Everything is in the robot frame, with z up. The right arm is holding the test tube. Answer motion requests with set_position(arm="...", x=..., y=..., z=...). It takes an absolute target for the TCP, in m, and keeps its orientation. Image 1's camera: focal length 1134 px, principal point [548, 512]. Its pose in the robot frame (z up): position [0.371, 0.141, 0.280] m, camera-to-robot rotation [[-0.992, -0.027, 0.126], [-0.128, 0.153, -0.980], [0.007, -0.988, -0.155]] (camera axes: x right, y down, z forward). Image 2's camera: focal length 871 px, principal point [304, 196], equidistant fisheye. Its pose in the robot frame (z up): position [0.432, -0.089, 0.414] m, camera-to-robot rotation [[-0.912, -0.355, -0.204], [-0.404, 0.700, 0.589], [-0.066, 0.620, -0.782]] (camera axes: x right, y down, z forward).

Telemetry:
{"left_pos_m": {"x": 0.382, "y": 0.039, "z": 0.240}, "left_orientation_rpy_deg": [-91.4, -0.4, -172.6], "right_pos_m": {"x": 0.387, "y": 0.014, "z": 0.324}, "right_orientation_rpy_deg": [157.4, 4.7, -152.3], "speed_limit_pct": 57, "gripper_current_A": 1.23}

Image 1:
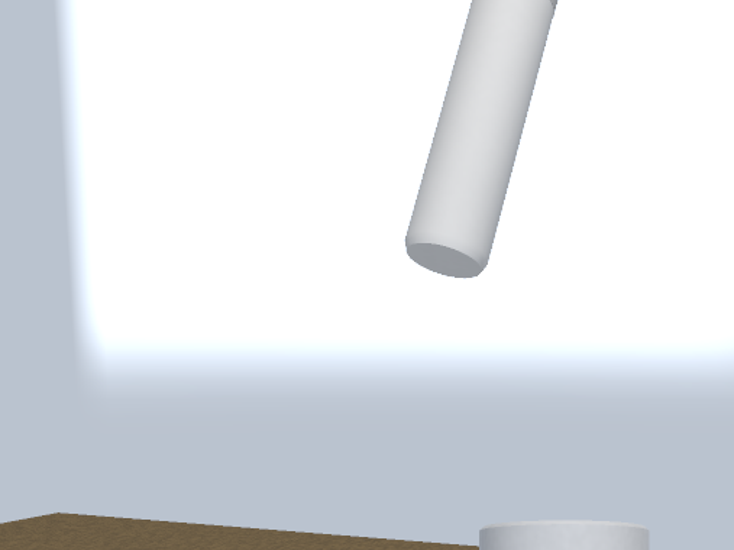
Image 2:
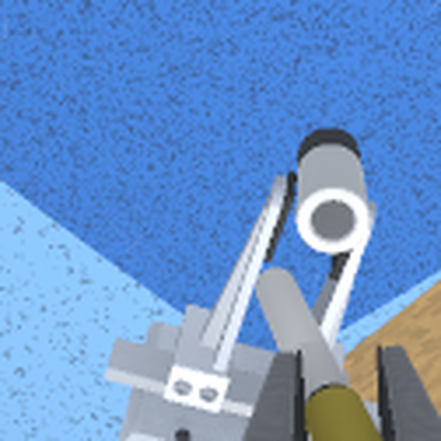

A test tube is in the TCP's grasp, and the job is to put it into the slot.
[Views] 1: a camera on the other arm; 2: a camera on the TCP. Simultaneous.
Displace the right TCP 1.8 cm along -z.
set_position(arm="right", x=0.387, y=0.014, z=0.306)
